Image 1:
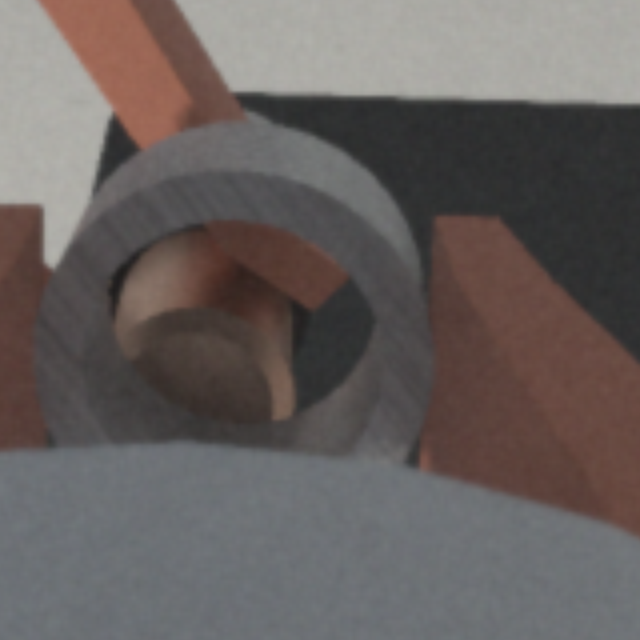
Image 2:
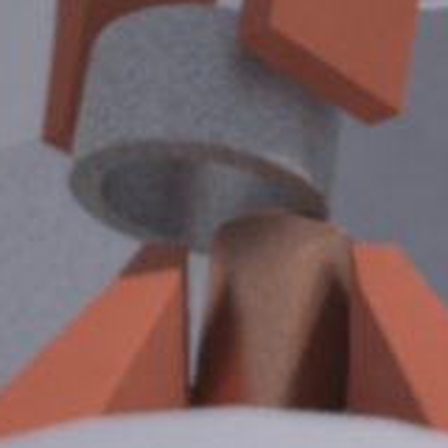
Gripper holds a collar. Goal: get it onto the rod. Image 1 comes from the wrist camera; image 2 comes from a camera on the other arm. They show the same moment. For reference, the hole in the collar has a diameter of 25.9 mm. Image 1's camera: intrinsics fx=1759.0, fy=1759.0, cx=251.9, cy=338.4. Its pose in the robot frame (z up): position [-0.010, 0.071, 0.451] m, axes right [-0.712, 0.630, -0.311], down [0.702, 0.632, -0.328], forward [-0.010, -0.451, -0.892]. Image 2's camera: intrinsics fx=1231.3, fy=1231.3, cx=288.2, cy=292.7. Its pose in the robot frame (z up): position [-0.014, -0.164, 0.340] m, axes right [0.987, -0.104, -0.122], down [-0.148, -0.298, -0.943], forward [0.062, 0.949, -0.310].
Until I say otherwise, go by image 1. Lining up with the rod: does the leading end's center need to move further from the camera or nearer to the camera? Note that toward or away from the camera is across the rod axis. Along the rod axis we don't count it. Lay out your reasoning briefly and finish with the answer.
Image 1: leading end at (243, 298), rod at (194, 407)
Image 2: leading end at (199, 204), rod at (286, 234)
Let g be the gap along the axis, d the offset away from image 1's camera, and s the offset to the right in image 1
s ≈ 3.8 mm
In image 1 it looks -10.9 mm out along the axis: 0.37 g + 0.93 d - 0.03 s = -10.9
In image 2 it looks 2.6 mm out along the axis: 0.9 g - 0.27 d - 0.33 s = 2.6
Solving: g = 0.7 mm, d = -11.9 mm
Answer: further
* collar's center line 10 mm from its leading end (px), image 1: (237, 332)
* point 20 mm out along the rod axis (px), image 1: (184, 491)
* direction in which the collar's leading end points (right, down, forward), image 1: [0.04, -0.33, 0.94]
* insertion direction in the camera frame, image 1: [0.01, -0.33, 0.94]
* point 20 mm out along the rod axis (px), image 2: (299, 104)
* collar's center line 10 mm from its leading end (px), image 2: (209, 137)
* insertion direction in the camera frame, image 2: [-0.09, 0.92, -0.38]
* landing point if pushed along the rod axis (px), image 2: (198, 209)
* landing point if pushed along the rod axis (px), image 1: (243, 296)
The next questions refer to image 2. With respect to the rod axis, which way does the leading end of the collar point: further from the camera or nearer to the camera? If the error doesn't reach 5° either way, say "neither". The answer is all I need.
neither
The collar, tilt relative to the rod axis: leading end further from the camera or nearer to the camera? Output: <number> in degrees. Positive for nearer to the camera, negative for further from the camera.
-1
